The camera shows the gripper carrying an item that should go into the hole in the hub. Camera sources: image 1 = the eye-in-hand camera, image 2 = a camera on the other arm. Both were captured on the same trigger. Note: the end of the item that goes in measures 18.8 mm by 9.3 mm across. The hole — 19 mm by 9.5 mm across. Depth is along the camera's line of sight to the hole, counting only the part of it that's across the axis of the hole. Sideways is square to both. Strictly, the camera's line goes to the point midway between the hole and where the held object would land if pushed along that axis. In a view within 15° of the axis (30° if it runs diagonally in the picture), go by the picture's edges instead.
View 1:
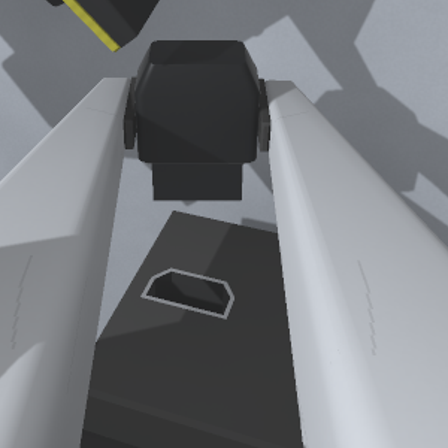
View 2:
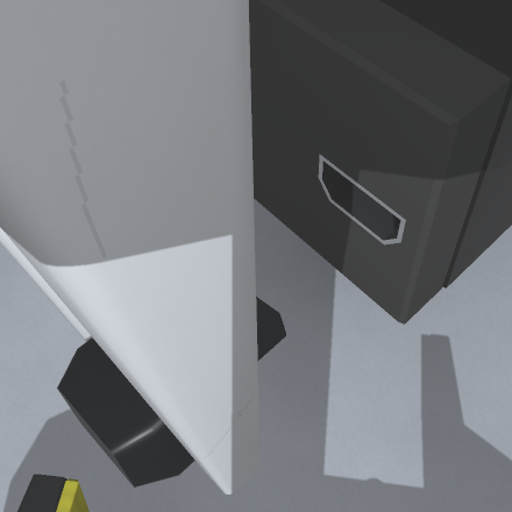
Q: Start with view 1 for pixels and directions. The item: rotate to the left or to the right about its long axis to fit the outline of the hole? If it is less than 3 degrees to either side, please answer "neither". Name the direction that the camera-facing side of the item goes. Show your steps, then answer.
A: Across its leading end, its midline runs from (154, 188) to (240, 188)
Matched to the hole, that would run from (157, 180) to (238, 196)
So it's rolled about 18° to the right
=> left
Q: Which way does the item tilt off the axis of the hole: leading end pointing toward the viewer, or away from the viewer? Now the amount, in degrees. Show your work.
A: If it were straight, the item would be seen about 53° from end-on
It's seen about 53° from end-on
Its tail end leans 53 - 53 = 0°
=> 0 degrees
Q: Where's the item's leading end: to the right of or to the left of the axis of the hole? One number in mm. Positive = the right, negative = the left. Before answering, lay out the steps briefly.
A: Leading end at (197, 188), hole at (190, 291)
Gap along the axis ≈ 27.3 mm
Pushed straight in, it lands at (196, 279)
Its miss has a component of 5.5 px to the right
Scale that way ≈ 4.2 px/mm
Offset = 5.5 / 4.2 = 1.3 mm
=> 1.3
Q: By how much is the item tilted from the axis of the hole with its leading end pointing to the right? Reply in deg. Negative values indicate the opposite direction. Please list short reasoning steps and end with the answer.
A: Leading end at (197, 188)
30 mm back along its center line: (197, 65)
If it were straight, that would be at (199, 64)
The difference has a component of 1.9 px to the left
At about 5.14 px/mm, that's 1.9 / 5.14 = 0.4 mm
Its tail end leans asin(0.4 / 30) = 1° that way, so its leading end points to the right
=> 1
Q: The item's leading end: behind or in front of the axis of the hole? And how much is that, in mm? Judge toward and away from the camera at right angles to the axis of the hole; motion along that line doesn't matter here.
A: behind, 3.7 mm
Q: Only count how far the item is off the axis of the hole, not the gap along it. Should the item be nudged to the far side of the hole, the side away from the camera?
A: No
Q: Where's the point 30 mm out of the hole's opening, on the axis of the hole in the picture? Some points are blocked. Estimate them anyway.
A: (191, 188)
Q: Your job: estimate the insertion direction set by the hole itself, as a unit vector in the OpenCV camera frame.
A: [-0.01, 0.83, 0.55]
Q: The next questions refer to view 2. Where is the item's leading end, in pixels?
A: (250, 305)
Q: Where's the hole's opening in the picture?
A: (358, 204)
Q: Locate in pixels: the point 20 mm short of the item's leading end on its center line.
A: (160, 381)
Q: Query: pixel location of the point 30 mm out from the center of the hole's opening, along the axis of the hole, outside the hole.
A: (238, 303)
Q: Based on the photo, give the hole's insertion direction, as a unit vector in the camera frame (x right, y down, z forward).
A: [0.73, -0.54, 0.42]
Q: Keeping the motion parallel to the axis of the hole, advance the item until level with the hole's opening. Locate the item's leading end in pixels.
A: (356, 216)
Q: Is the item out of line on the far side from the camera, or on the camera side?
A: On the far side from the camera, 3.7 mm.
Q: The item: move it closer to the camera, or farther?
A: Closer
